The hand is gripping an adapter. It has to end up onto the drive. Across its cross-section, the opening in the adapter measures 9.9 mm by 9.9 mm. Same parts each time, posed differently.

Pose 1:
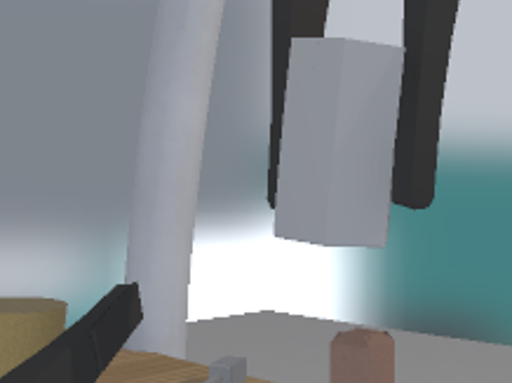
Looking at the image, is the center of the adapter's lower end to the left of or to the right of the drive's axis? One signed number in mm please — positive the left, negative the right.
6.0

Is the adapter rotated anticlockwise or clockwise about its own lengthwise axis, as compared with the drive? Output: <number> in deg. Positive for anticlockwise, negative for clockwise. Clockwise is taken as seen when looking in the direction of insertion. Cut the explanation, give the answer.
0
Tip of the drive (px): [362, 331]

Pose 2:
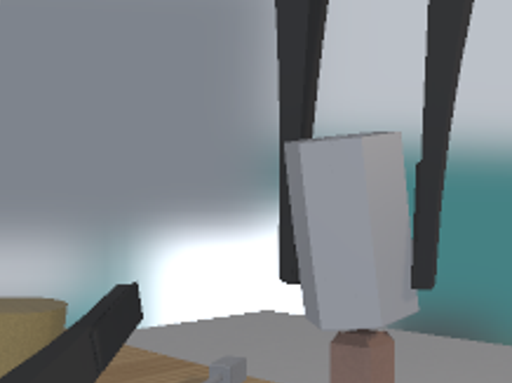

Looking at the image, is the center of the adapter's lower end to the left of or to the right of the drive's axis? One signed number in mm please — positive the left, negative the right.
0.3

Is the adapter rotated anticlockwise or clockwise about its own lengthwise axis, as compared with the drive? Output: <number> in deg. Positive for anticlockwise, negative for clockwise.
23
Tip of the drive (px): [362, 331]

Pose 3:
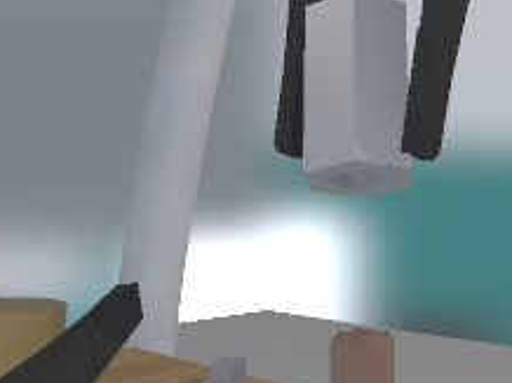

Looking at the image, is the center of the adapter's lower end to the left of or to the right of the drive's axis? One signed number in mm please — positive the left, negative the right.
1.2

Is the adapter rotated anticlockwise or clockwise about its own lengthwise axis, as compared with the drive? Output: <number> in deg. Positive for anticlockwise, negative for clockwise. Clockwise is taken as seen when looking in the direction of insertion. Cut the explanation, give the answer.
0
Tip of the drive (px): [362, 331]

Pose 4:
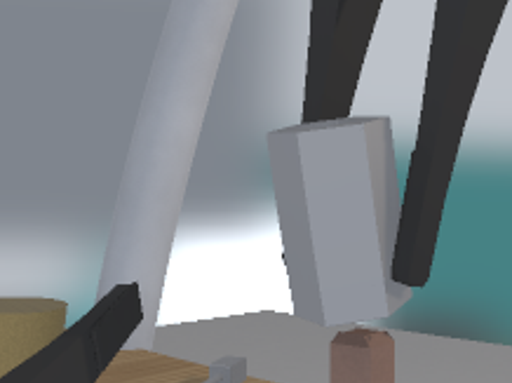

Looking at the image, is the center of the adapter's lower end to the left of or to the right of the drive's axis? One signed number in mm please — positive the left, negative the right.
1.8

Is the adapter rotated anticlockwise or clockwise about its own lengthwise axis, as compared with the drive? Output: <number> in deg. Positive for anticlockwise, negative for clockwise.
-22
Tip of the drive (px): [362, 331]

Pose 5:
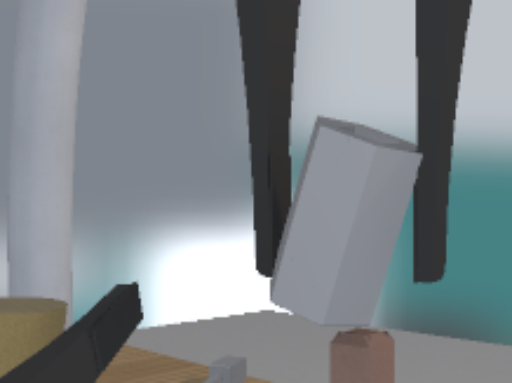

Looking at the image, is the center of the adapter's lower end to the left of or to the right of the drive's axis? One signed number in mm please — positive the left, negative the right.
8.7

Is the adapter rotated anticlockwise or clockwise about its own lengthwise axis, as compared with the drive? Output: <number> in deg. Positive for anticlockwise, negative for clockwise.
12
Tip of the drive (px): [362, 331]

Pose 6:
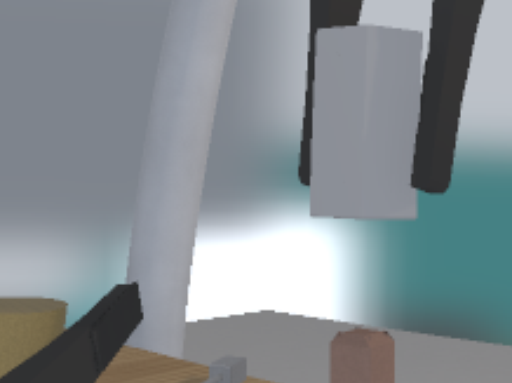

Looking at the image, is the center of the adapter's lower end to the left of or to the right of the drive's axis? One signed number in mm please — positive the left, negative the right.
0.0

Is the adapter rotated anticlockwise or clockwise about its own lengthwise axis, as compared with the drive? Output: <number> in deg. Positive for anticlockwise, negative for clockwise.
0
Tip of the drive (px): [362, 331]

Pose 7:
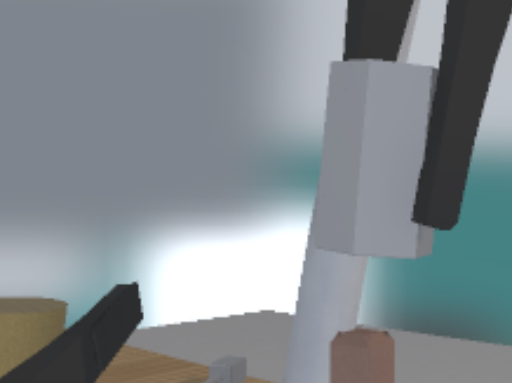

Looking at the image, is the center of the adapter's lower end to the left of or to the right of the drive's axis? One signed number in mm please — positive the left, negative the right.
-1.9

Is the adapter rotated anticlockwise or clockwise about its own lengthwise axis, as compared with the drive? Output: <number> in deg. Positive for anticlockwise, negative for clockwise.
-16
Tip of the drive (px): [362, 331]

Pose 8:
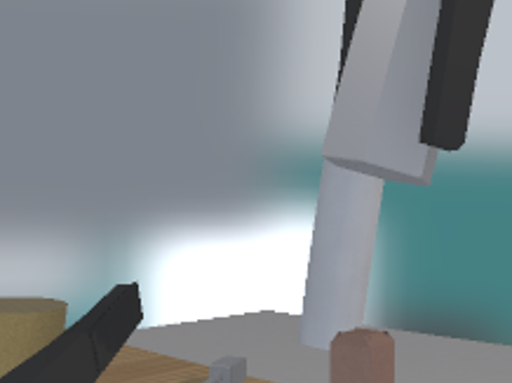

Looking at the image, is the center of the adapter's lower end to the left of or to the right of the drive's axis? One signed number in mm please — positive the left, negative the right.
-1.9

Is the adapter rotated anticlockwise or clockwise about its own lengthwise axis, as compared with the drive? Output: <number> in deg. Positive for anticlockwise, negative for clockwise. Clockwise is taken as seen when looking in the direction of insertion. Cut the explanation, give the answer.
-10
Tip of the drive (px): [362, 331]
